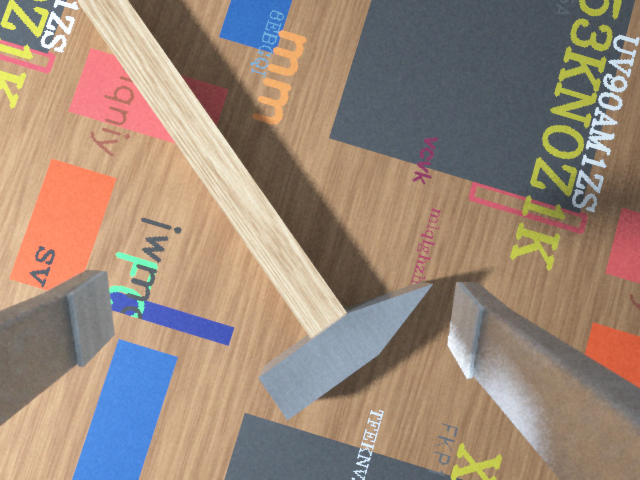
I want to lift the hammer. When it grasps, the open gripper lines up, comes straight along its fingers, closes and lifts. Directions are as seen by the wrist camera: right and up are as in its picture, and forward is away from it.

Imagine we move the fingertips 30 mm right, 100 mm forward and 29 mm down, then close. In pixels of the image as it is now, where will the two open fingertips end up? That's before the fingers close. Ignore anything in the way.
(256, 326) and (446, 332)

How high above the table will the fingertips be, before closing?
19 mm

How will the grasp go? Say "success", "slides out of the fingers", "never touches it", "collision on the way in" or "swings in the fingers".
slides out of the fingers
